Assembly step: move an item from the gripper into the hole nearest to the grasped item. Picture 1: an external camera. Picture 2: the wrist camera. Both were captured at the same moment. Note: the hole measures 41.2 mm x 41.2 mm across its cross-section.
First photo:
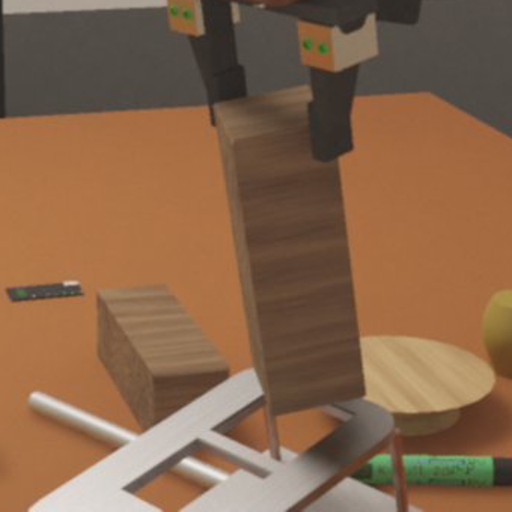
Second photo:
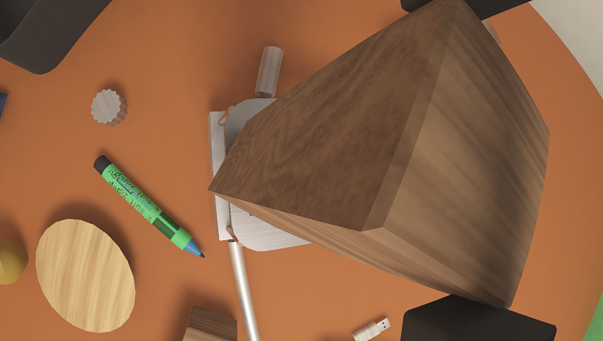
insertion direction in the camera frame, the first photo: [0.15, 0.92, 0.38]
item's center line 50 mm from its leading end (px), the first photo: x=294, y=277
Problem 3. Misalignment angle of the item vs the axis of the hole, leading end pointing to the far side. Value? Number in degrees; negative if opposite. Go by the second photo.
-1.2
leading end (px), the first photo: x=308, y=382
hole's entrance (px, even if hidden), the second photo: x=284, y=173
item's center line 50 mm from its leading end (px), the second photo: x=300, y=172
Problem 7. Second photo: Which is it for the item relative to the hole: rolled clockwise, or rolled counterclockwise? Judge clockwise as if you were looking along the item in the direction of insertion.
clockwise
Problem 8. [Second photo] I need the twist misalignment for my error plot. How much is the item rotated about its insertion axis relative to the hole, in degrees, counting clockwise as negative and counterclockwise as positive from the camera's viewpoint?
-34.2°
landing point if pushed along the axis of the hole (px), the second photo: x=254, y=174
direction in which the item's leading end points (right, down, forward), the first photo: [0.15, 0.90, 0.41]
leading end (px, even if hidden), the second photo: x=259, y=174
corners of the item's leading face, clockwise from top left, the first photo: x=256, y=369, x=340, y=350, x=363, y=397, x=274, y=416
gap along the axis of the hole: 9.7 mm
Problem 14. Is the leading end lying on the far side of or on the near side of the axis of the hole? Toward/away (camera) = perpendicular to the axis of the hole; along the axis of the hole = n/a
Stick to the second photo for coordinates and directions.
near side
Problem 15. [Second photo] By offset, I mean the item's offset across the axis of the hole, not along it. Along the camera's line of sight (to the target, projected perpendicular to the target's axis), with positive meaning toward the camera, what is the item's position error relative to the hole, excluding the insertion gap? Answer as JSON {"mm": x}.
{"mm": 16.9}
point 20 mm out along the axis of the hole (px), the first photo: x=276, y=379
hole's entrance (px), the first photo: x=282, y=421
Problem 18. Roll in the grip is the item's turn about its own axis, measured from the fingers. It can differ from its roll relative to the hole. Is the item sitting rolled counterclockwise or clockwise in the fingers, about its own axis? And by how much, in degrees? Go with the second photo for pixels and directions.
clockwise, 30.2°
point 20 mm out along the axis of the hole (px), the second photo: x=298, y=173
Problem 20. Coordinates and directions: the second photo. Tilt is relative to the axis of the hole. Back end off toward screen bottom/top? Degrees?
Toward screen top, 1.6°
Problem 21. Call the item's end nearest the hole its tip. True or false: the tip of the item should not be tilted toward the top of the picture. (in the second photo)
False
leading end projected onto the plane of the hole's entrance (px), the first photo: x=311, y=402
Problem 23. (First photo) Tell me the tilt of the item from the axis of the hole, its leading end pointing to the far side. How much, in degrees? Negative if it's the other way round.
2.0
